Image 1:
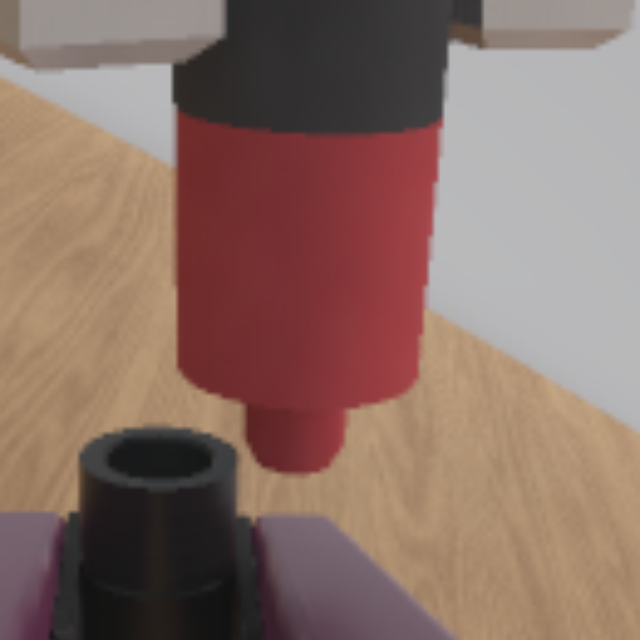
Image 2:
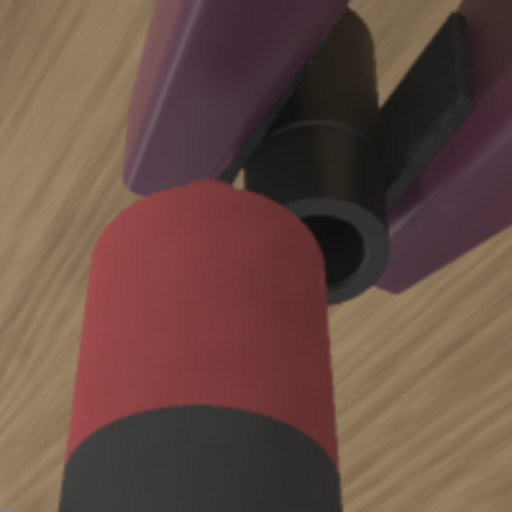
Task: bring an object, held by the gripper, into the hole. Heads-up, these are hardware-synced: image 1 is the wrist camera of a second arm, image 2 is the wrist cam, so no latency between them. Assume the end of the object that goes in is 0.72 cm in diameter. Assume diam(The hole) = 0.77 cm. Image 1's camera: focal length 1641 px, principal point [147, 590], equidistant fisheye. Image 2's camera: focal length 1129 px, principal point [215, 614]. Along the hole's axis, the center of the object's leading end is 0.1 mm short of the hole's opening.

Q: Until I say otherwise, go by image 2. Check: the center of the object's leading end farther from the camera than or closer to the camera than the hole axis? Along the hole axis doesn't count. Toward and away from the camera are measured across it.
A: Closer
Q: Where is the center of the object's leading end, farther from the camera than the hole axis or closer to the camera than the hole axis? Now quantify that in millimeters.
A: Closer, 5.0 mm
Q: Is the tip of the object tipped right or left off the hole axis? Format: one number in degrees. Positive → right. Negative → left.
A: 0.0
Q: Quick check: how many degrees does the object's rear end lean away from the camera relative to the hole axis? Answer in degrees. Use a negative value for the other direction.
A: 0.0
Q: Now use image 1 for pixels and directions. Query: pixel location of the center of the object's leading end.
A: [293, 459]
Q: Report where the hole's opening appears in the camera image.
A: [159, 456]
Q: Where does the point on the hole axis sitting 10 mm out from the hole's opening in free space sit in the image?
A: [160, 323]
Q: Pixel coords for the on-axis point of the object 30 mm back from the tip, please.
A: [310, 38]
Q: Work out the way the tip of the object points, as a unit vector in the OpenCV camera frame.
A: [-0.01, 0.89, 0.46]
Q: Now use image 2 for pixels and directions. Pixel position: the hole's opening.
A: [316, 256]
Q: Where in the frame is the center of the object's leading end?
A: [209, 209]
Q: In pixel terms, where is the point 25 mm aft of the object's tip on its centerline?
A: [201, 488]
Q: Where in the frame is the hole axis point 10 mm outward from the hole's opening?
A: [319, 355]
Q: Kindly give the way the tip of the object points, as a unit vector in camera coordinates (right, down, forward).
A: [0.02, -0.88, 0.47]
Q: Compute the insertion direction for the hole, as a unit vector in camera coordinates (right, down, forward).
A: [0.02, -0.88, 0.47]
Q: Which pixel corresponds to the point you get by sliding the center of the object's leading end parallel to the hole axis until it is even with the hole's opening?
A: [209, 207]
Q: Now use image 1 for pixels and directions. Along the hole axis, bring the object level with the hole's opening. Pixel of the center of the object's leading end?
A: [293, 461]
